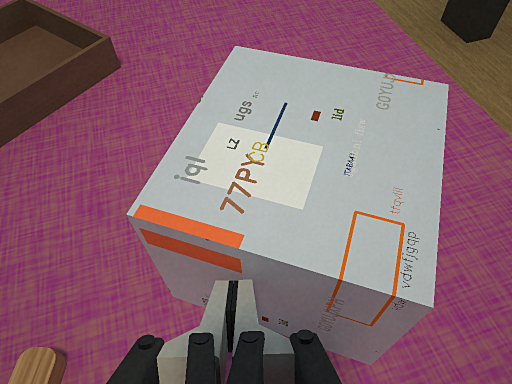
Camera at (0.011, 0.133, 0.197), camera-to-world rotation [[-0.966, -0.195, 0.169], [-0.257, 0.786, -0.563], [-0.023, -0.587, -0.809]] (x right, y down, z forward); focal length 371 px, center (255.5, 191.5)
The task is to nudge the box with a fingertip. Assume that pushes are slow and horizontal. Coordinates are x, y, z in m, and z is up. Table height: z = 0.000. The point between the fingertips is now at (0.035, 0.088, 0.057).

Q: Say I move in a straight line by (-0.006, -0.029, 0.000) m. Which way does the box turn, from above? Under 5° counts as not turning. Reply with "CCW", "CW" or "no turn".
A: no turn

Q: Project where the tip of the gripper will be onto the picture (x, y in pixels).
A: (268, 238)

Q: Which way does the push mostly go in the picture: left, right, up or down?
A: up
